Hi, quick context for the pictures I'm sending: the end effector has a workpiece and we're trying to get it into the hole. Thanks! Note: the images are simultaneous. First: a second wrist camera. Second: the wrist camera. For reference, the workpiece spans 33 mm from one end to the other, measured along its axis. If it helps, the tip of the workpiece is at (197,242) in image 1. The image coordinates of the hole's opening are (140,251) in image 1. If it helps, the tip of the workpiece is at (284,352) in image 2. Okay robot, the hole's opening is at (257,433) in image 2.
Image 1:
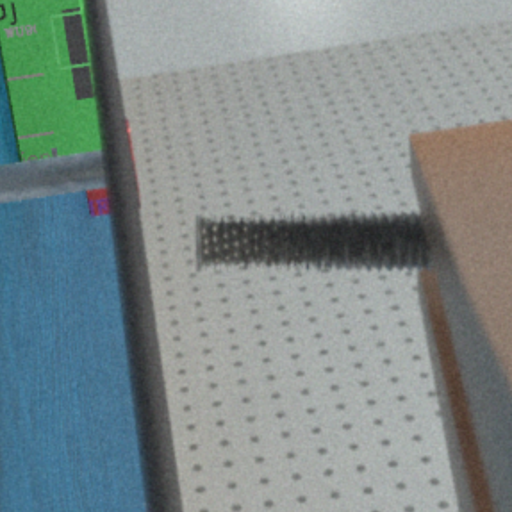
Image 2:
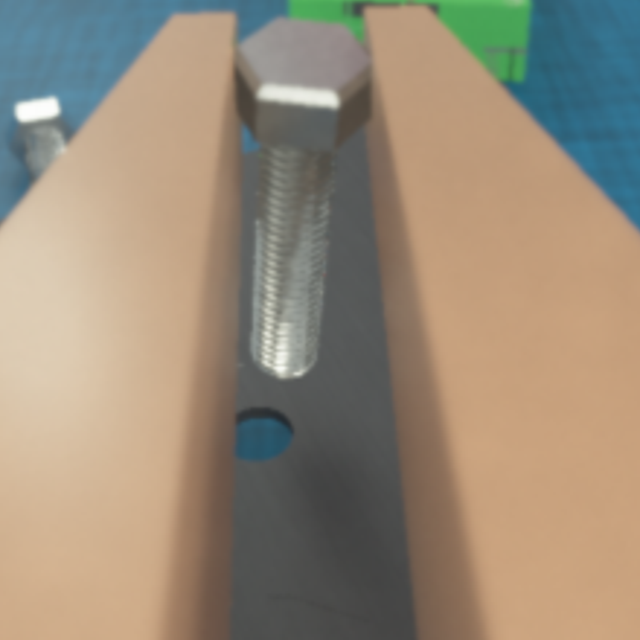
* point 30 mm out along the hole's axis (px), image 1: (458,205)
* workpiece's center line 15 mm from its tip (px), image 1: (353,241)
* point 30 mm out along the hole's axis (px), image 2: (235,151)
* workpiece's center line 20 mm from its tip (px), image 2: (296,187)
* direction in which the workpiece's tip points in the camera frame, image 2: [-0.07, 0.76, 0.65]
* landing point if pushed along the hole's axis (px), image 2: (286,396)
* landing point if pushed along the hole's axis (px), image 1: (140,250)

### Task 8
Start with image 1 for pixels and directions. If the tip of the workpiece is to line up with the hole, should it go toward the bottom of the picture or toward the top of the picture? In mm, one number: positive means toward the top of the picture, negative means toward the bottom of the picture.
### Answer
0.0

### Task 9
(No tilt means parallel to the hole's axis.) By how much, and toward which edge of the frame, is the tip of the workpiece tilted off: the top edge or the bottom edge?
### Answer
8° toward the top edge

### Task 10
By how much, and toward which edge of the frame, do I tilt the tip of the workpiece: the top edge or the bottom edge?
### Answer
8° toward the bottom edge

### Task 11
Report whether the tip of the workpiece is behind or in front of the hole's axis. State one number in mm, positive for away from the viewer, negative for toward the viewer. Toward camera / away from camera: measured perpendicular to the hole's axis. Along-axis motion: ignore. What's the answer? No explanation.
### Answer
4.9

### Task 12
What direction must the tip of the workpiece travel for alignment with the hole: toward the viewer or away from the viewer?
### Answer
toward

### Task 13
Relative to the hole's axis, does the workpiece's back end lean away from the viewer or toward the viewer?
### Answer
toward

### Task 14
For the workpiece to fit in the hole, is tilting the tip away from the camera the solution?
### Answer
No

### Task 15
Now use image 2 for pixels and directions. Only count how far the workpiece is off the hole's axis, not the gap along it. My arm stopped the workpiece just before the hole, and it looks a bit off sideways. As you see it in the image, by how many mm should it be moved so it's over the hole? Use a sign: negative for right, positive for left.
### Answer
+2.8 mm

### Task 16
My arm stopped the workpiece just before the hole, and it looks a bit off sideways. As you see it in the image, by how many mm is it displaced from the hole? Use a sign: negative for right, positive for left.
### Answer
-2.8 mm
